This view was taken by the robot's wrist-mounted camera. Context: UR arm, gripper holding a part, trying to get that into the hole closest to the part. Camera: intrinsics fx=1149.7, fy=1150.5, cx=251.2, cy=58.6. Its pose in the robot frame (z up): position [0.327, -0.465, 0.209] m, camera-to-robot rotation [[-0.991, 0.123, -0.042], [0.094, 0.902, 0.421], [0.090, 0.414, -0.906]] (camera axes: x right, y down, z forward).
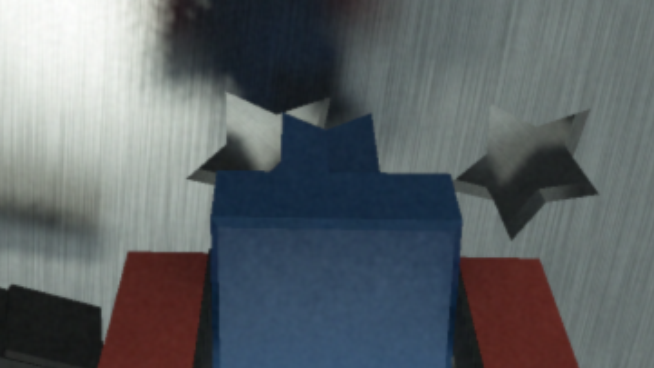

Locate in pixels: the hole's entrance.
(271, 158)
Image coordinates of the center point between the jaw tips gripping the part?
(331, 280)
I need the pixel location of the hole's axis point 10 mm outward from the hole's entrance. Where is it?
(277, 188)
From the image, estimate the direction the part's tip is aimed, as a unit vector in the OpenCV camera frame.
[0.04, -0.38, 0.92]
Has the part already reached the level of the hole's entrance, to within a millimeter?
no
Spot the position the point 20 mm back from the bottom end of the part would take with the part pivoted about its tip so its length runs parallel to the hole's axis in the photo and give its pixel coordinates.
(345, 231)
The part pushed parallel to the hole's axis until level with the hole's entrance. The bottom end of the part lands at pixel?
(316, 135)
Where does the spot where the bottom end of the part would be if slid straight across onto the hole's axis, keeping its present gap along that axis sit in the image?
(278, 188)
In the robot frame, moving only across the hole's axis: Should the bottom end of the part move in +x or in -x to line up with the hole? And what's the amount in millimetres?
8.2 mm +x
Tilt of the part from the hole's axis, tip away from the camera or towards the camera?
away
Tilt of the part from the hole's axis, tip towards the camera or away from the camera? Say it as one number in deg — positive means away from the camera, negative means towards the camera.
4
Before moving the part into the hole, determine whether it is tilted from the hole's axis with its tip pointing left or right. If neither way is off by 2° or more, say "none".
right
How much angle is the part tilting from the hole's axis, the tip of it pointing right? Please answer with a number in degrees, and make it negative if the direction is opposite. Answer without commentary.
7
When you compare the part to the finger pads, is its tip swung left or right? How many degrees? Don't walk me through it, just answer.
0°
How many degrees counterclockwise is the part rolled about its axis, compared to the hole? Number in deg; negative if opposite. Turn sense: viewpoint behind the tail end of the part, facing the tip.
6
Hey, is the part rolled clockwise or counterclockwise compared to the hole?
counterclockwise
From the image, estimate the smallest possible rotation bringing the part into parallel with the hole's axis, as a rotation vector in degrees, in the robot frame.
[-3, -7, 0]
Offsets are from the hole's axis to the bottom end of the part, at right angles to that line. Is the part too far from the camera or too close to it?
Too close to the camera, by 2.2 mm.
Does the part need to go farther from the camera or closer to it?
Farther from the camera, by 2.2 mm.
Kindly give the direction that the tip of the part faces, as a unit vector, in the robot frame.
[-0.12, 0.05, -0.99]
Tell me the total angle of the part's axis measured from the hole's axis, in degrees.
8
